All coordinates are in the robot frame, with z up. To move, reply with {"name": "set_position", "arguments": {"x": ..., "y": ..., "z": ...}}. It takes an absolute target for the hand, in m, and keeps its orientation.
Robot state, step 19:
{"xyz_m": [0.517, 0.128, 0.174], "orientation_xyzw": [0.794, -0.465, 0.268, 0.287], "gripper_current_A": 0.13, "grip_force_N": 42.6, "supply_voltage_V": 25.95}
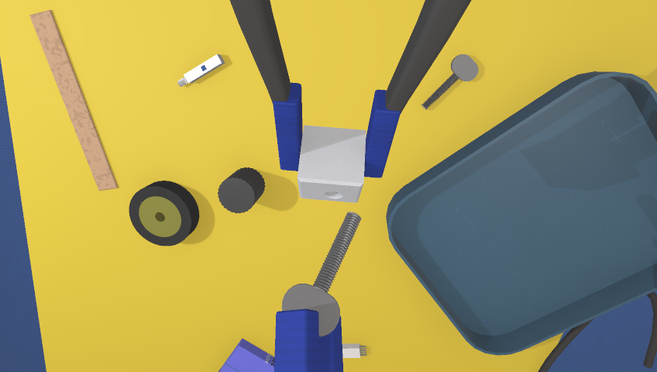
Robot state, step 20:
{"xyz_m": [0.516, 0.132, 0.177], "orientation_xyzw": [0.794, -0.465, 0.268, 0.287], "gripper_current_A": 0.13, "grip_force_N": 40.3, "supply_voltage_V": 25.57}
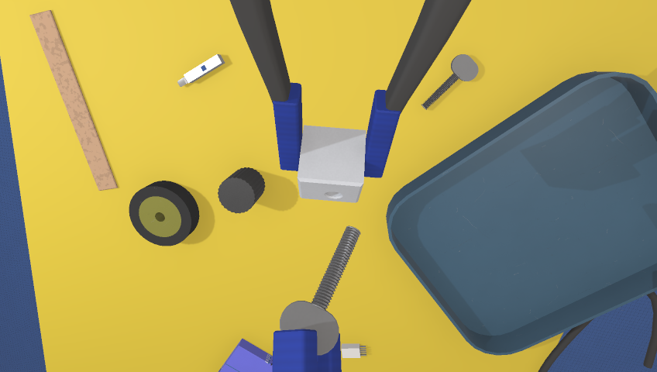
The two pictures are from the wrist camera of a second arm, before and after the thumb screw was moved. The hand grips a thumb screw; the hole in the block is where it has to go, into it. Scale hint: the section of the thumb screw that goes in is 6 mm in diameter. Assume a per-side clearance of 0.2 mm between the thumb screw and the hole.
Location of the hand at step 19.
[0.517, 0.128, 0.174]

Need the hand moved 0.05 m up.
{"name": "set_position", "arguments": {"x": 0.516, "y": 0.132, "z": 0.227}}
